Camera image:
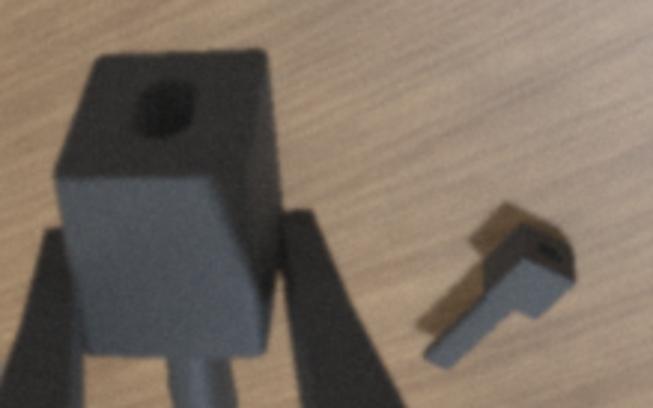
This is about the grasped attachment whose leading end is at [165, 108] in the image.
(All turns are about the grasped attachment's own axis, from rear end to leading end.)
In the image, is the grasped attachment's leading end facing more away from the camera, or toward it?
toward

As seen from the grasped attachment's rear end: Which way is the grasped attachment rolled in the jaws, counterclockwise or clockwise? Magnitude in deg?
counterclockwise, 10 degrees

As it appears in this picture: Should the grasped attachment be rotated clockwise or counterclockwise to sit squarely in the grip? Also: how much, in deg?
counterclockwise, 10 degrees

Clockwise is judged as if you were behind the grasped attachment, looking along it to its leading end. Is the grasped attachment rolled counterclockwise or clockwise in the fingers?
counterclockwise
